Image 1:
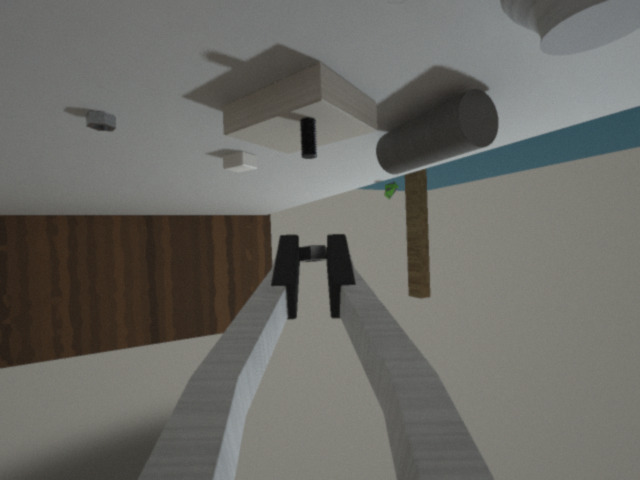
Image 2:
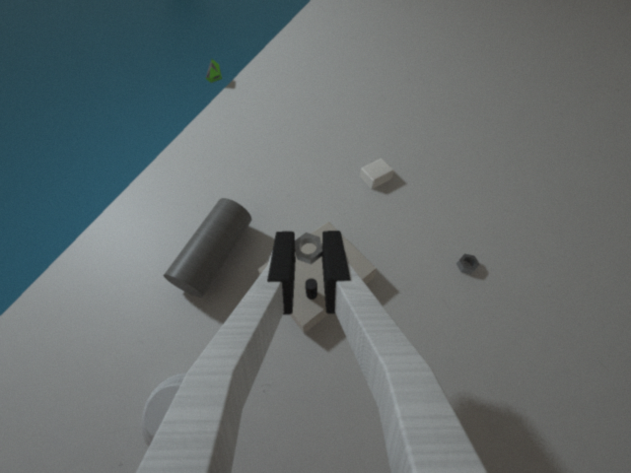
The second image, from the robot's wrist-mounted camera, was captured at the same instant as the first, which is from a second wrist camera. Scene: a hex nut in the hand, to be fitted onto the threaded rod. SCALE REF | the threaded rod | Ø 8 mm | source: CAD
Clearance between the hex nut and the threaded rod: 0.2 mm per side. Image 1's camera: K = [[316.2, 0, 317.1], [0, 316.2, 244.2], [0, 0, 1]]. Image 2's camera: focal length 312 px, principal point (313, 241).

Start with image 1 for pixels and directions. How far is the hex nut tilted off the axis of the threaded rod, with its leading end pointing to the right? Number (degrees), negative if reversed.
-2

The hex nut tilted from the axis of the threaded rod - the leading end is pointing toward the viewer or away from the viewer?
Away

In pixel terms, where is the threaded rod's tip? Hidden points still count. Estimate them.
(309, 157)

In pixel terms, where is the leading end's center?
(312, 246)

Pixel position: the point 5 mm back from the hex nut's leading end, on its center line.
(313, 257)

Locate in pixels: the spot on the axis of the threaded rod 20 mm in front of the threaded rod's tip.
(310, 198)

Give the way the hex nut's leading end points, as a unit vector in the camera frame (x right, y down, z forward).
[-0.08, -0.99, 0.14]

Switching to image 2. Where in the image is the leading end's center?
(309, 250)

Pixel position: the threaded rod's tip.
(311, 283)

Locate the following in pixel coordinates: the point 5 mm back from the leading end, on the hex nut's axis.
(308, 247)

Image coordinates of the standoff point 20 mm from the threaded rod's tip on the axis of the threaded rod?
(310, 269)

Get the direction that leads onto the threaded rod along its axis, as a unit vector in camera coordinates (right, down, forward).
[0.02, 0.52, 0.85]

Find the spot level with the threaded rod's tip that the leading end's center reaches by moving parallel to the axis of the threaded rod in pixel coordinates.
(311, 285)

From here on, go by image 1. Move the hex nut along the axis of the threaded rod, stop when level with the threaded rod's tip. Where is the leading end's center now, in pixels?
(309, 156)
